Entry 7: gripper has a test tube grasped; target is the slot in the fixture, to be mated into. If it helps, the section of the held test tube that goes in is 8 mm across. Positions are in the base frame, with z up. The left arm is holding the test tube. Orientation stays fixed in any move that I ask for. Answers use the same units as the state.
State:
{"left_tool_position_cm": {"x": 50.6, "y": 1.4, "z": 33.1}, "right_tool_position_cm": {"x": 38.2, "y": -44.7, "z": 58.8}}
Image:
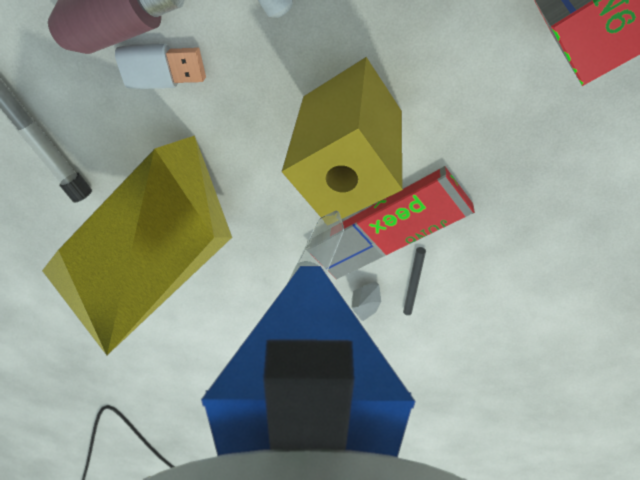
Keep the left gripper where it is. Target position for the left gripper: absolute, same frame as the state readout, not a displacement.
{"x": 50.6, "y": 1.4, "z": 33.1}
